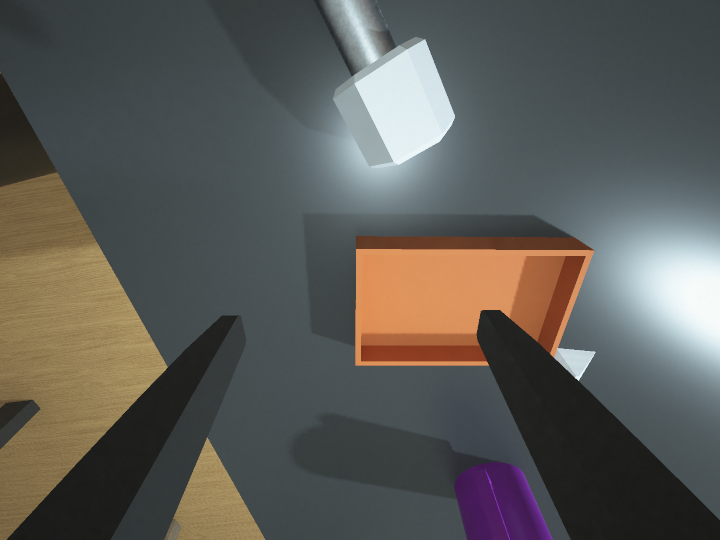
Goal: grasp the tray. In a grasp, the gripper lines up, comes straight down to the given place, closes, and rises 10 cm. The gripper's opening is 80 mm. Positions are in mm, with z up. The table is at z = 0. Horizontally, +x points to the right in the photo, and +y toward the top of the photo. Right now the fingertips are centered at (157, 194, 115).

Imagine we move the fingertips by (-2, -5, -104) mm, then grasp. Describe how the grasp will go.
The fingers miss it, and close on air.

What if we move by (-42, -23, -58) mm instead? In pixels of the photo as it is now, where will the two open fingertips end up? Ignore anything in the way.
(203, 294) and (355, 291)

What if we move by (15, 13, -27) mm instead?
(297, 257) and (499, 253)
